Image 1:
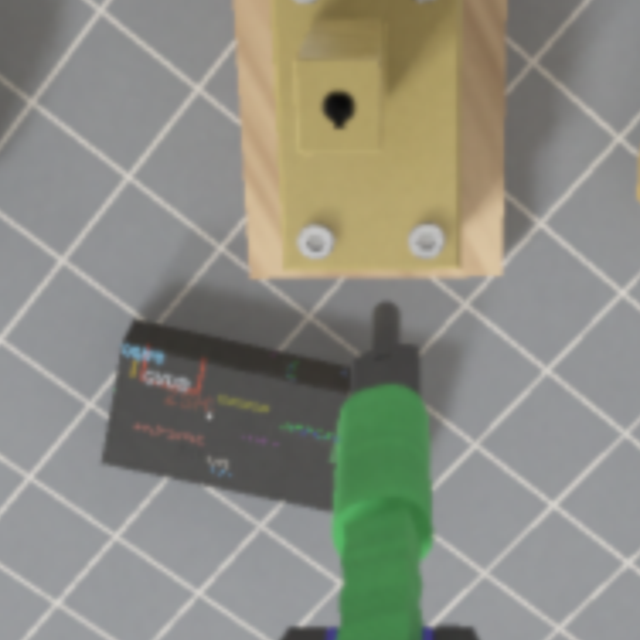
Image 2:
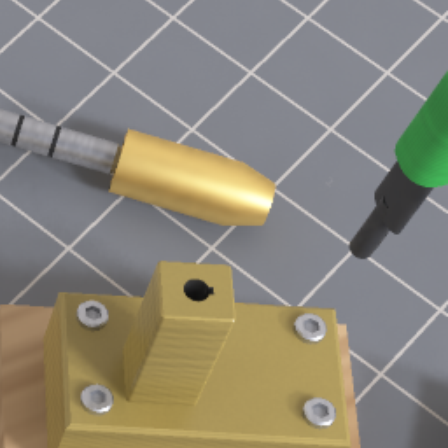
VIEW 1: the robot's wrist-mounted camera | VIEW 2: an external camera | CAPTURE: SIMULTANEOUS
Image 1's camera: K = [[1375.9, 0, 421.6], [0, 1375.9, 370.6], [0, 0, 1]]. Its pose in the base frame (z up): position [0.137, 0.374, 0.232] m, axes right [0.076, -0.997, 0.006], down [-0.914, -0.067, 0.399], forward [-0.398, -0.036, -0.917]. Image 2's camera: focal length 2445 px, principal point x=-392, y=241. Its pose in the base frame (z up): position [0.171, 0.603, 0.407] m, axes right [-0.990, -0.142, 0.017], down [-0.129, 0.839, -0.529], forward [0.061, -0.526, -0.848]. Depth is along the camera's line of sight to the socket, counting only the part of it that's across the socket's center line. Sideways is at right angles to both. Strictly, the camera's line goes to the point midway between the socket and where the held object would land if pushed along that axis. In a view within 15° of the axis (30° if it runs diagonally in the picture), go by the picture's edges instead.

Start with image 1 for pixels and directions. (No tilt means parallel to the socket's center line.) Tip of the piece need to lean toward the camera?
No

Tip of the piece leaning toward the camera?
Yes

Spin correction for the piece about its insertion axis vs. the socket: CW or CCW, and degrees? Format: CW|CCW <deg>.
CW 15

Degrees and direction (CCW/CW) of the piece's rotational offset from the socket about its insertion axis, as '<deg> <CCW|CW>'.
15 CCW

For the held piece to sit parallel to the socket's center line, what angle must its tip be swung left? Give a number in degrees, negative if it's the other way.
-1

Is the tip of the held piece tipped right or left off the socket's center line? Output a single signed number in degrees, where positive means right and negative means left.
-1

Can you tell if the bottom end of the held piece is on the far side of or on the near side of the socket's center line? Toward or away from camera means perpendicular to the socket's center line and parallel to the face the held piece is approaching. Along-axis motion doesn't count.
Far side

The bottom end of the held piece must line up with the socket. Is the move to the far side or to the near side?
Near side

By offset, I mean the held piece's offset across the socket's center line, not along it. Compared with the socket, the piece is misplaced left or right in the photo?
Right

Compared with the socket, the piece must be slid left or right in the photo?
Left
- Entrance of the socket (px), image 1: x=338, y=106
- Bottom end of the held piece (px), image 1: x=386, y=314
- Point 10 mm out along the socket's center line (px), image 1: x=334, y=125
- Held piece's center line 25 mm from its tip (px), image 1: x=384, y=413
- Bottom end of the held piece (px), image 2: x=360, y=249
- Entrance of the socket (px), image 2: x=196, y=290
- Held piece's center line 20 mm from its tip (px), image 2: x=408, y=183
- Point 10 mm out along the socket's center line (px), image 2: x=210, y=258
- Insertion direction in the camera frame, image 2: [-0.02, 0.53, 0.85]
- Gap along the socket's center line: 6.6 mm
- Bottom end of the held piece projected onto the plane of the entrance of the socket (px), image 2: x=349, y=269
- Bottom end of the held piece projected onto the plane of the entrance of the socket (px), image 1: x=387, y=296

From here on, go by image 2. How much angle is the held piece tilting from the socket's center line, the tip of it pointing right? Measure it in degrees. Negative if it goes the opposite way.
-5
